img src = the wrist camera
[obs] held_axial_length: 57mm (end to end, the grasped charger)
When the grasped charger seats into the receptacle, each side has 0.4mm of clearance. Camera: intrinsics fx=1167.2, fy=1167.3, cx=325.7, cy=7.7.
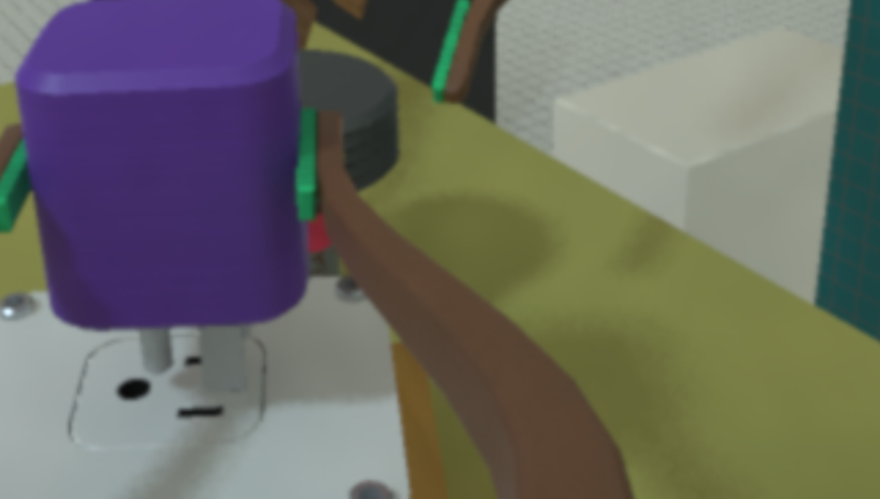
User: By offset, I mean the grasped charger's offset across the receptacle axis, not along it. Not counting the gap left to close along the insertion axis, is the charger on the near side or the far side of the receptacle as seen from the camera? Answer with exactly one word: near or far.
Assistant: near
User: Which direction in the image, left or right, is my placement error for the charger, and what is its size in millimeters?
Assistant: Right, 4 mm
